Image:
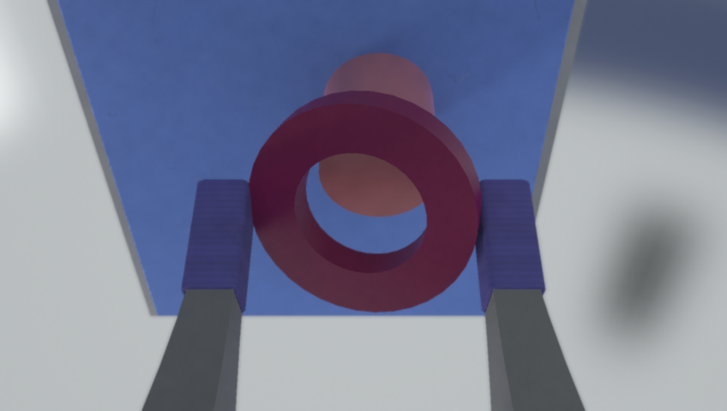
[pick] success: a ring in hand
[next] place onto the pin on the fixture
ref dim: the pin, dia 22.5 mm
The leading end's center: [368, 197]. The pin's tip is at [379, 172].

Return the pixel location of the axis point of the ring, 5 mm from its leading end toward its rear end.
[361, 211]
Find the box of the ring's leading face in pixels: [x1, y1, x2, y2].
[262, 90, 481, 291]
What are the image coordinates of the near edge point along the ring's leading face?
[373, 90]
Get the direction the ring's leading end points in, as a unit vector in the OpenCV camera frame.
[0.24, -0.46, 0.85]
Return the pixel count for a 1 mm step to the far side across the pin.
4.2
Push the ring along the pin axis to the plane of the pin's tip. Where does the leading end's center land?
[368, 172]
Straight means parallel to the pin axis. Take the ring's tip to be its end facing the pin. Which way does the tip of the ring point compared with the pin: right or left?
Right
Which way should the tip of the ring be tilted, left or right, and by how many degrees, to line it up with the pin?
Left, 13 degrees
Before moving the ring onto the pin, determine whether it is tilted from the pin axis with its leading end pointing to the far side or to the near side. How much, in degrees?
15° to the far side
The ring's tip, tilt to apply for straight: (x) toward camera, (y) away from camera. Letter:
x
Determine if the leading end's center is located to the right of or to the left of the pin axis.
Left
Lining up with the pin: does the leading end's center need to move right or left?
Right
